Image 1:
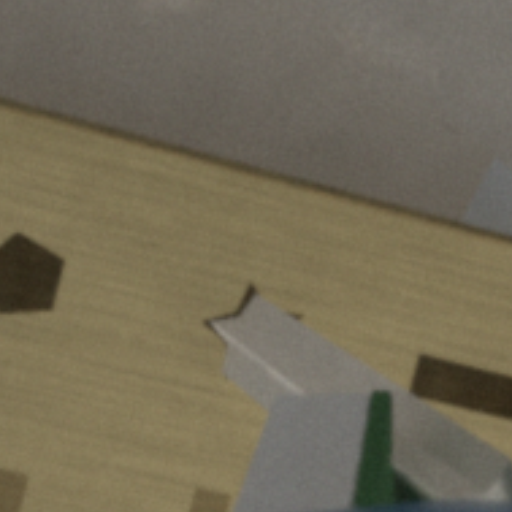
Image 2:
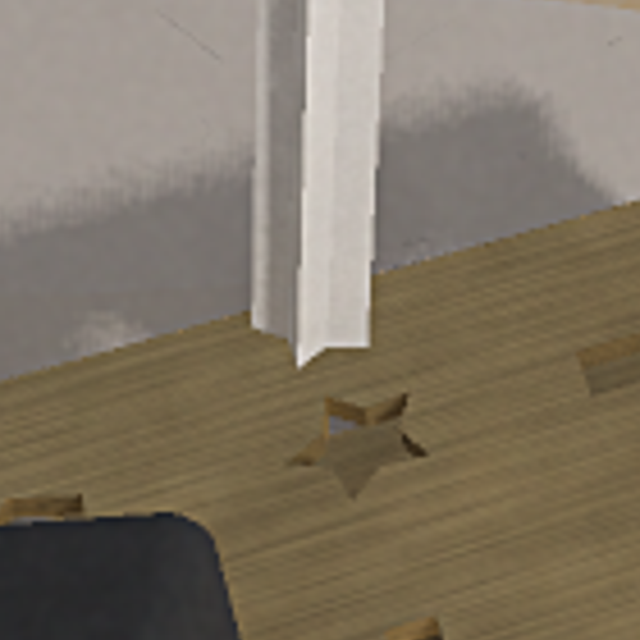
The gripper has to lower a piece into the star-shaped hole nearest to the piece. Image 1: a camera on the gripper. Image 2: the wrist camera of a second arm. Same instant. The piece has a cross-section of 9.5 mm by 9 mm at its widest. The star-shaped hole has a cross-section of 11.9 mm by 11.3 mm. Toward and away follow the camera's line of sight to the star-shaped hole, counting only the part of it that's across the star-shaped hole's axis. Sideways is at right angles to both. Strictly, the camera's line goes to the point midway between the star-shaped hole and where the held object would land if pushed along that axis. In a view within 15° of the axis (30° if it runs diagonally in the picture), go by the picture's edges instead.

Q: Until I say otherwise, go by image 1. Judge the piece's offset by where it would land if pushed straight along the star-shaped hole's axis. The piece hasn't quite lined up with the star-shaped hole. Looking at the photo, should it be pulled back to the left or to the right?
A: It should be pulled back to the right.
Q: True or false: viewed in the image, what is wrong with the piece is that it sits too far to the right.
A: False
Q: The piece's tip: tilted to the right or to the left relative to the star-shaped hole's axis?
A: Left
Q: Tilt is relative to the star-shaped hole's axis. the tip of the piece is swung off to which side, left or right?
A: left
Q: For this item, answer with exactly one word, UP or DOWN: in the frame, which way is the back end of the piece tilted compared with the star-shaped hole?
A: DOWN
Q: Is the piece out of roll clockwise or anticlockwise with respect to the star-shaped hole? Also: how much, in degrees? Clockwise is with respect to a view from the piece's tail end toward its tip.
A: 9° clockwise
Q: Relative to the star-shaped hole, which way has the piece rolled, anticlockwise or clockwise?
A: Clockwise
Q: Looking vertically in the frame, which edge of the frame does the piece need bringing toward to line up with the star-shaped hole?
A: The bottom edge
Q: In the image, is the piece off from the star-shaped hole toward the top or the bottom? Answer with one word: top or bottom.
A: top
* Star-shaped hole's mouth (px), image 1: (254, 334)
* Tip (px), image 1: (251, 338)
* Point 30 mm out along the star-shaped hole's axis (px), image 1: (270, 373)
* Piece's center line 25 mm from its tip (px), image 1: (308, 379)
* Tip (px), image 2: (315, 323)
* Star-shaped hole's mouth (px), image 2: (360, 440)
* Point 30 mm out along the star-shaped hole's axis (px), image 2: (306, 203)
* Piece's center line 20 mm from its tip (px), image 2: (321, 145)
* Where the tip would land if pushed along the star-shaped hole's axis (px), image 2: (340, 434)
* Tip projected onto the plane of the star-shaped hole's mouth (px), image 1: (244, 321)
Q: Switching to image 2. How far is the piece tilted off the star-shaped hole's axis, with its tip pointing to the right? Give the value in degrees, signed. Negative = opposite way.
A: -10
